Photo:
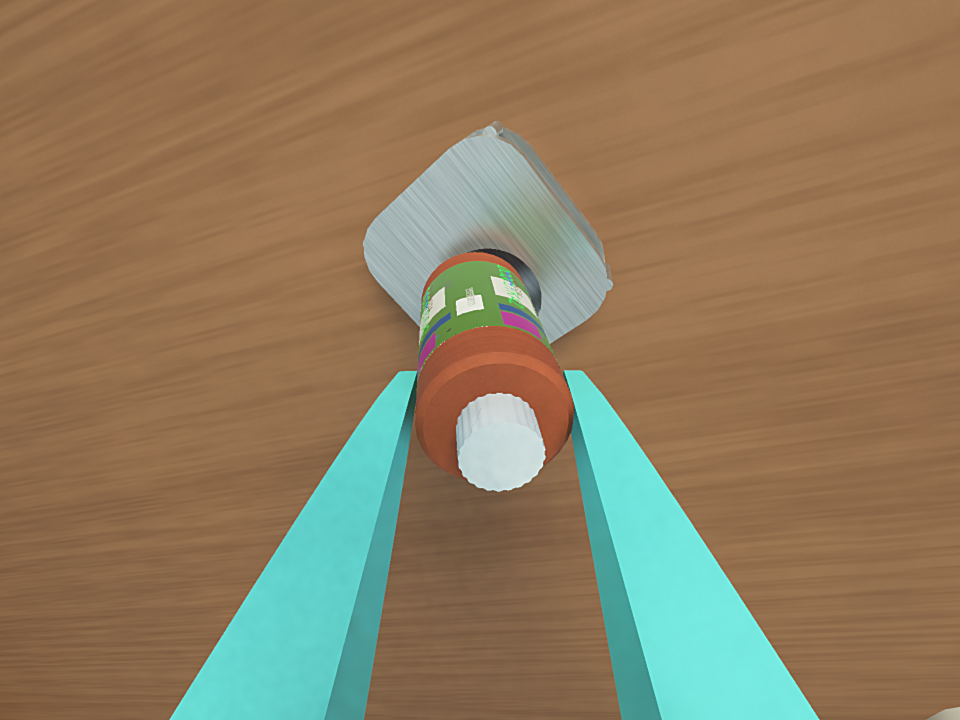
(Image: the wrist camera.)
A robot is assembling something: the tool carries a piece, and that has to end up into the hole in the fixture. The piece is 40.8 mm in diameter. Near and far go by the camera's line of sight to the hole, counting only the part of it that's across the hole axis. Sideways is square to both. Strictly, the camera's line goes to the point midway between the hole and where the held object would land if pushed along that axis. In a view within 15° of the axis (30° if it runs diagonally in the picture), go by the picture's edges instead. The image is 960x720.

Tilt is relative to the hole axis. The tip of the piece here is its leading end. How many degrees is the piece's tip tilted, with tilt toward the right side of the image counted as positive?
-13°
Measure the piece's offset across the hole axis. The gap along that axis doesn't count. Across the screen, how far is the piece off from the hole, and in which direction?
5.3 mm to the left
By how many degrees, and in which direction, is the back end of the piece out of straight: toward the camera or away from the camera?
6°, toward the camera
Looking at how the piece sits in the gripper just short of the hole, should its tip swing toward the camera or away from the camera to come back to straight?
Its tip should swing 6° toward the camera.
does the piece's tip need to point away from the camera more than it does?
no
